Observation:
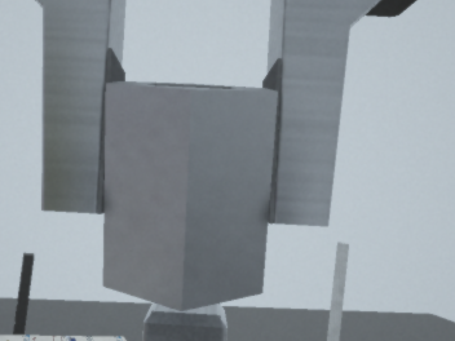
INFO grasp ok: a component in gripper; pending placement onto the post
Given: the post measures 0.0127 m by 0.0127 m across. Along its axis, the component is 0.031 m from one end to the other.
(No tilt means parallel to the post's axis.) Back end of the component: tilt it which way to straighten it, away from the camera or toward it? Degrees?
Away from the camera, 13°
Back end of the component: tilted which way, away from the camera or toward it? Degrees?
Toward the camera, 13°
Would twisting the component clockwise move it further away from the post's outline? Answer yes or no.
No
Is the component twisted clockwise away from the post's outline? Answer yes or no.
No
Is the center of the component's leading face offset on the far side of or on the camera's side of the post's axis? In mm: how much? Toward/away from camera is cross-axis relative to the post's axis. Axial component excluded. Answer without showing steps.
far side, 1.9 mm
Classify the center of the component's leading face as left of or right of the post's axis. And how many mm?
left, 0.8 mm
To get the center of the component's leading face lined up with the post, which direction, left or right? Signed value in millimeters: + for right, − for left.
0.8
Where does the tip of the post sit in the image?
(187, 305)
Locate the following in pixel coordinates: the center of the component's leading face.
(183, 273)
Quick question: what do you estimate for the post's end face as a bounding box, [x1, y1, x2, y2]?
[151, 297, 220, 315]
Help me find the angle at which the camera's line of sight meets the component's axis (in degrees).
68°
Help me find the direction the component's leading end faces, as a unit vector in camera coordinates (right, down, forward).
[-0.05, 0.98, 0.18]
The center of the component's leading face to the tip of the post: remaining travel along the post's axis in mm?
4.9 mm
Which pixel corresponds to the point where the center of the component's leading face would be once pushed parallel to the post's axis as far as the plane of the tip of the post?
(182, 302)
